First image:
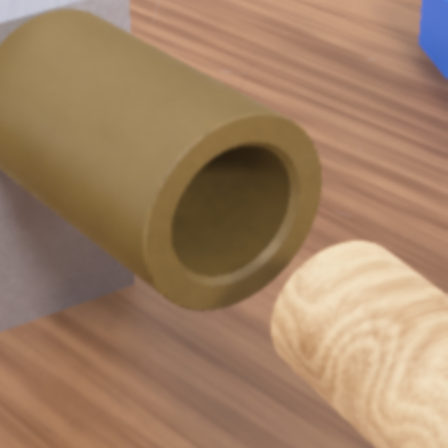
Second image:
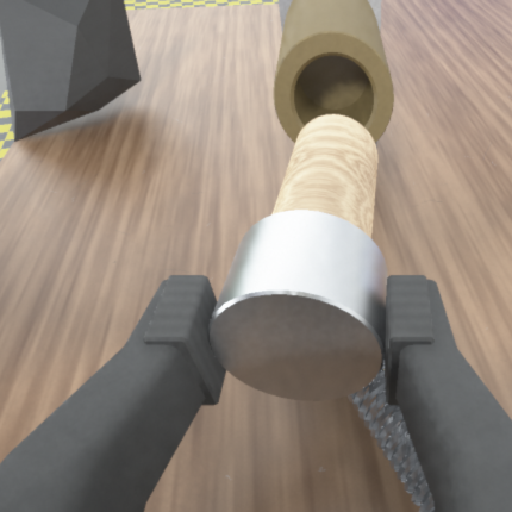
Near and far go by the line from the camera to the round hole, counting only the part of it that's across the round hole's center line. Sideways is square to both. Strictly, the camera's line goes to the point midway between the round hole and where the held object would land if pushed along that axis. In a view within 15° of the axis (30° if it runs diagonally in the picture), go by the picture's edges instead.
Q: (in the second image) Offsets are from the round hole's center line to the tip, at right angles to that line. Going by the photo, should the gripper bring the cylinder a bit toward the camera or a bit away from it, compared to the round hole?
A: A bit toward the camera, 5.0 mm.

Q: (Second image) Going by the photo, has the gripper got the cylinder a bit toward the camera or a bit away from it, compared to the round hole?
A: A bit away from the camera, 5.0 mm.

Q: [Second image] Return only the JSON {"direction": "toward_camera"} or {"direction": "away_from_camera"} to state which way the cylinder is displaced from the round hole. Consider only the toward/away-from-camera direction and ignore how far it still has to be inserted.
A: {"direction": "away_from_camera"}

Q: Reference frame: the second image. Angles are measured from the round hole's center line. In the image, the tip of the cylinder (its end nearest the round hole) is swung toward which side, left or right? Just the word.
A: right
